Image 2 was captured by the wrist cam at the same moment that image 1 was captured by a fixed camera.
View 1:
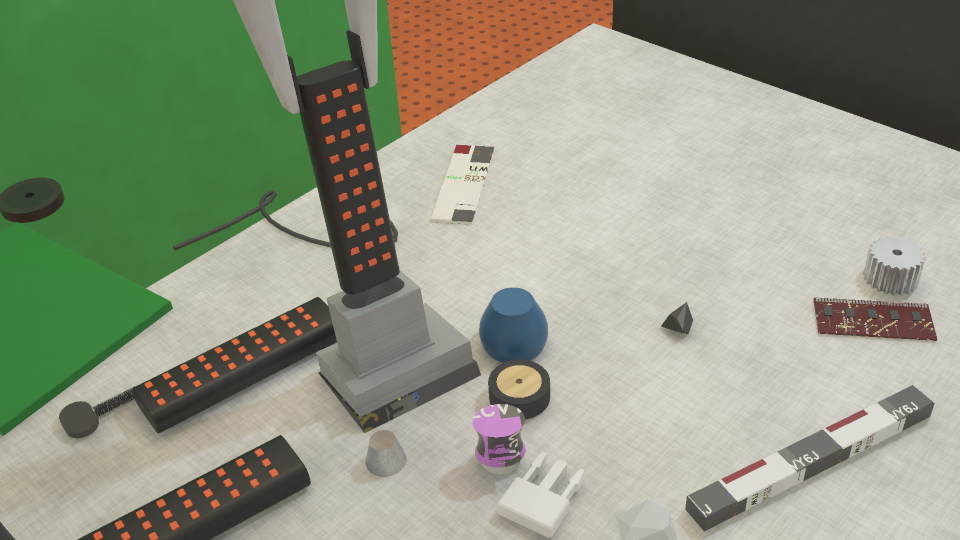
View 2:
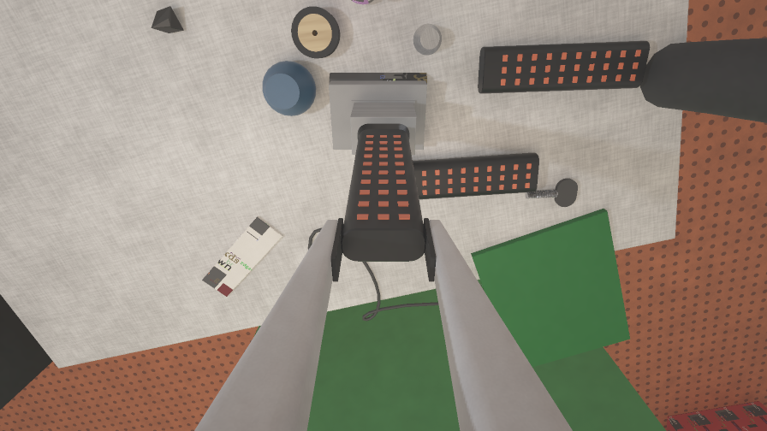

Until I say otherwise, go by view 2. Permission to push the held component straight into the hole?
Yes. It's lined up and straight, so slide it straight in.

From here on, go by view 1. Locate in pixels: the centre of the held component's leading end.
(370, 279)

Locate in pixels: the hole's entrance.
(373, 292)

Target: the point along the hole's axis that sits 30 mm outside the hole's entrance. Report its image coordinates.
(364, 250)

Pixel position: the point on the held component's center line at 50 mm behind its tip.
(355, 208)

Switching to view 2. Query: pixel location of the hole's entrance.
(383, 136)

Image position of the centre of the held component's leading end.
(383, 140)

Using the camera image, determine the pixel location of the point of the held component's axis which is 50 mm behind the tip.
(383, 167)

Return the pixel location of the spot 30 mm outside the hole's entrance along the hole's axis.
(383, 151)

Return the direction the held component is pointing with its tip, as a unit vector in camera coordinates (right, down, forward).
[0.00, -0.51, 0.86]

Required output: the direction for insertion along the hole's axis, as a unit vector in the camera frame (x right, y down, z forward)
[0.00, -0.51, 0.86]

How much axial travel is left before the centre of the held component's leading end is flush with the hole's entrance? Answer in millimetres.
9 mm

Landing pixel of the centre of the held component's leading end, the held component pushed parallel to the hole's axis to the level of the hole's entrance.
(383, 136)

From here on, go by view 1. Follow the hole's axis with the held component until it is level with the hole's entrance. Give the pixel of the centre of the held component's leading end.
(373, 292)
